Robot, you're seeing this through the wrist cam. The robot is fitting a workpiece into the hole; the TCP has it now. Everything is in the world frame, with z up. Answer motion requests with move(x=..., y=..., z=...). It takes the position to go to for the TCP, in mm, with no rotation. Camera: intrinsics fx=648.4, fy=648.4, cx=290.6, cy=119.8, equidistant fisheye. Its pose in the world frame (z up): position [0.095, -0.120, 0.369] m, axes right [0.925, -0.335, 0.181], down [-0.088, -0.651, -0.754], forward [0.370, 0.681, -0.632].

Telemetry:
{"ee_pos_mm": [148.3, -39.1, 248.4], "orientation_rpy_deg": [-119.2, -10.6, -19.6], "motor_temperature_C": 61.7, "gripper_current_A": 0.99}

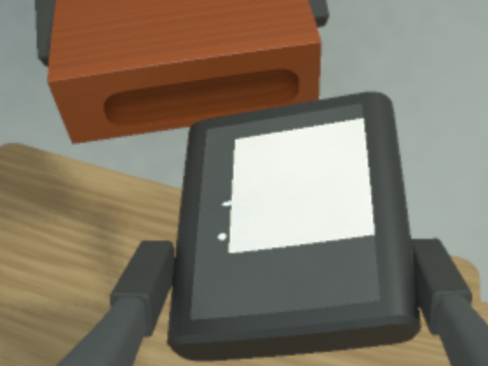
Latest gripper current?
0.99 A

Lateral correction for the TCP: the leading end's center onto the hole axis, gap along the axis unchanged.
move(x=127.4, y=-35.2, z=239.5)
